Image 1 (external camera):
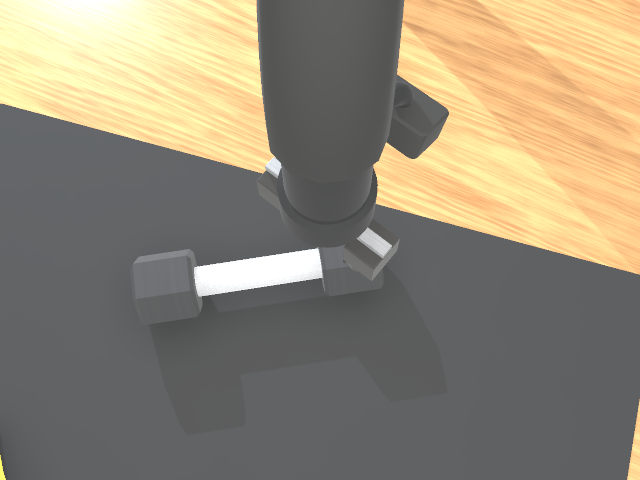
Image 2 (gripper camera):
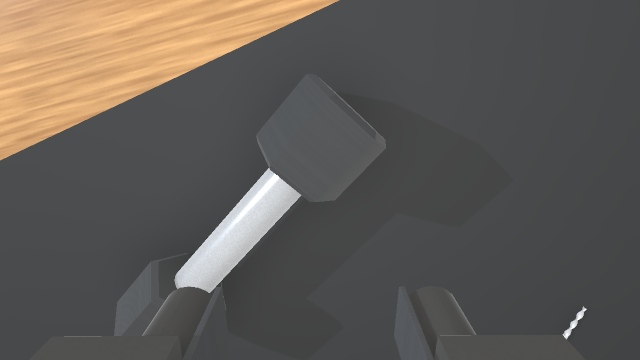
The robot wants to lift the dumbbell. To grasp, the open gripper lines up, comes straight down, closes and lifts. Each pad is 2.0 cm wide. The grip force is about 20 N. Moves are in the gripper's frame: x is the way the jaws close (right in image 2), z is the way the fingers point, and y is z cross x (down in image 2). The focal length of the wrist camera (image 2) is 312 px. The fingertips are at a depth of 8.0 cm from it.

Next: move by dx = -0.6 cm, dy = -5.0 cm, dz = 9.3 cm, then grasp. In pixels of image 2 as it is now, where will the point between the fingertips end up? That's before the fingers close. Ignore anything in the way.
(302, 93)

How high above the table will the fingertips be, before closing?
3.5 cm

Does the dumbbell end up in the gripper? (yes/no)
no
